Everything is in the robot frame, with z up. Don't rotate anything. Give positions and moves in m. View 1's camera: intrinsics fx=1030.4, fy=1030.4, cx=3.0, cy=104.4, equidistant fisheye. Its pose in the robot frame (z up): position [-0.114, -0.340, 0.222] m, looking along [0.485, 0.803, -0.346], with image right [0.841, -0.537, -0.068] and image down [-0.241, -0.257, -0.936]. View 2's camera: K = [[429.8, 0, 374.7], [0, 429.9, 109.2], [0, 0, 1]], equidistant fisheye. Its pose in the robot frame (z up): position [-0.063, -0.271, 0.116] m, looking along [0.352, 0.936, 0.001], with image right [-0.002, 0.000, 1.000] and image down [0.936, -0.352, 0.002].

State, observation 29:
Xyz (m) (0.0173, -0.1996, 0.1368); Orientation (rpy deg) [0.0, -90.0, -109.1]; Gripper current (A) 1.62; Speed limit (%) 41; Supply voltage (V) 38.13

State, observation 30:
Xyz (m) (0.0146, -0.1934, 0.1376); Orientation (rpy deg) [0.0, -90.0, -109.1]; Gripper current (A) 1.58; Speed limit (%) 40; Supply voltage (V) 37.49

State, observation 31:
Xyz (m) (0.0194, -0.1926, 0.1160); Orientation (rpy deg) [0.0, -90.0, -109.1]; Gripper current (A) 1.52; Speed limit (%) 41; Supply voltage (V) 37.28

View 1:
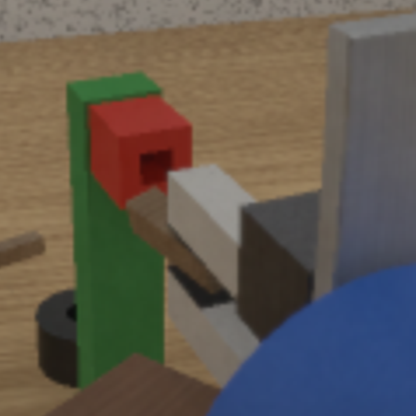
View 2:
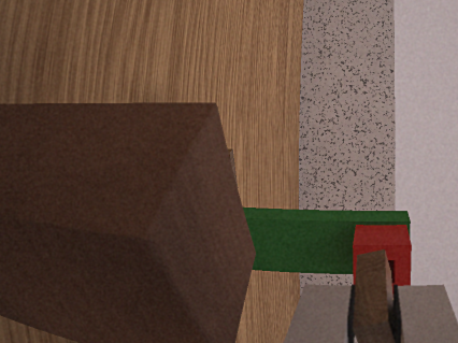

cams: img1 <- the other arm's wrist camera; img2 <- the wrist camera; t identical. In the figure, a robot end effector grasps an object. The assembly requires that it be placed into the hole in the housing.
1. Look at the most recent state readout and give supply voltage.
37.28 V
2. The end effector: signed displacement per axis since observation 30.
(0.0048, 0.0008, -0.0216)
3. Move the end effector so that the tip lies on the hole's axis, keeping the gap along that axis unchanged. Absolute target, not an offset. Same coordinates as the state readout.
(0.0282, -0.1956, 0.1186)
